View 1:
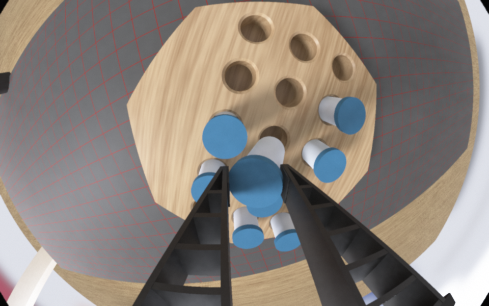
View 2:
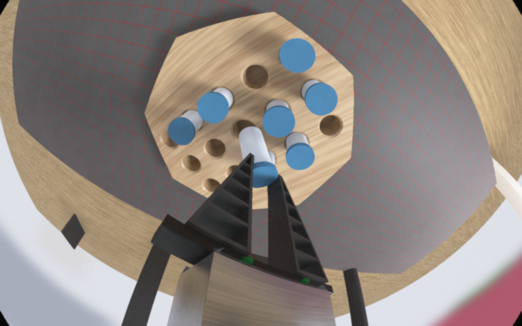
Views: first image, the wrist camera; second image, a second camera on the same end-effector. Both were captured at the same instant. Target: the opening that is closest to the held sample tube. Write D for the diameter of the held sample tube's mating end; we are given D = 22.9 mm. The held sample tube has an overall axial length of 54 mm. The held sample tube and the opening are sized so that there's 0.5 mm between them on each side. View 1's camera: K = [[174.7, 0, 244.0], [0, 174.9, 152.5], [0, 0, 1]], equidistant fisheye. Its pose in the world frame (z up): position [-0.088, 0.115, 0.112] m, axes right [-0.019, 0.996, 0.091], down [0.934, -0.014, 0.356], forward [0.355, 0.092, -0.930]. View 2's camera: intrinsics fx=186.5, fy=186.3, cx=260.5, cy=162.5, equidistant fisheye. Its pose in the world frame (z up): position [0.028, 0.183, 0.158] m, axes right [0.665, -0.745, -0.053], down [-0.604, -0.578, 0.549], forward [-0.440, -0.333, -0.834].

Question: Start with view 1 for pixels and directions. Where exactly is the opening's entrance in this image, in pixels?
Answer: (274, 140)

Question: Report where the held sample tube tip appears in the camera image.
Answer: (269, 150)

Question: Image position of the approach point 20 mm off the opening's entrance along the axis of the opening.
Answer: (281, 148)

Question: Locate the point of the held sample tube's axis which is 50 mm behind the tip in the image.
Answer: (255, 181)

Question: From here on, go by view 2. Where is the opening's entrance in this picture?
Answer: (243, 131)

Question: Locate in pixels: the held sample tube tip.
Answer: (250, 135)

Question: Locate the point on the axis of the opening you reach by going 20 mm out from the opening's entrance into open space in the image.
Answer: (241, 139)

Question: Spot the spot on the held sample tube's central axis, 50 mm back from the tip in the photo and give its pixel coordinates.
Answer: (260, 174)

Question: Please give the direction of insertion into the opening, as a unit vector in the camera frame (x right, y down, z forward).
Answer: [0.05, -0.55, 0.83]

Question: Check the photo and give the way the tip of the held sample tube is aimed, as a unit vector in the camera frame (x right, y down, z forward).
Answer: [-0.21, -0.73, 0.65]

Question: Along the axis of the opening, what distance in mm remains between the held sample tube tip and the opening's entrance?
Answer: 9.8 mm

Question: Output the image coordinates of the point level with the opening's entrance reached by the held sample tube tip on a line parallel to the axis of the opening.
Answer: (251, 131)

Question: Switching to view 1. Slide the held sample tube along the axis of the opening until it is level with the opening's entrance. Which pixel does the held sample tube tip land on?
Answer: (267, 146)

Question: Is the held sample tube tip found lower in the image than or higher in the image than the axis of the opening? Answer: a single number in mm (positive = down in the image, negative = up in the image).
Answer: 5.0

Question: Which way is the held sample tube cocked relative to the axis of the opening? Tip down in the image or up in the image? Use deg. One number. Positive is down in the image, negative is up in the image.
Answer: 1

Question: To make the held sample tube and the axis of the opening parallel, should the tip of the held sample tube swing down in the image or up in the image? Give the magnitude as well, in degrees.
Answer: Up, 1°

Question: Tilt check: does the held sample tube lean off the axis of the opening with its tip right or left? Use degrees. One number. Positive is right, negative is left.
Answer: 21

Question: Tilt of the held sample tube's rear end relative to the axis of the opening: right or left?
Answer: Left

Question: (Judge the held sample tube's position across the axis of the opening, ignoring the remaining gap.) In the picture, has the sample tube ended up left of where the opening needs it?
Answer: Yes

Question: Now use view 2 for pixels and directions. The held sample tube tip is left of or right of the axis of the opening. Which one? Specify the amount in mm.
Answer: Right, 7.3 mm

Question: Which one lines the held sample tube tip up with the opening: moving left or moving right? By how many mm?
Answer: Left, 7.3 mm
